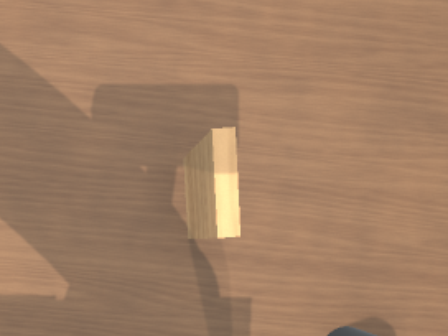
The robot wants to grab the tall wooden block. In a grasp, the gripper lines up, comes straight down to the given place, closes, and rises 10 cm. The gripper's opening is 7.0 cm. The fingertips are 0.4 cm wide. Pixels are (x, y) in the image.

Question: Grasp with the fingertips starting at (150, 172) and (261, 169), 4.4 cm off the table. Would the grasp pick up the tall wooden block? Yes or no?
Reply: Yes
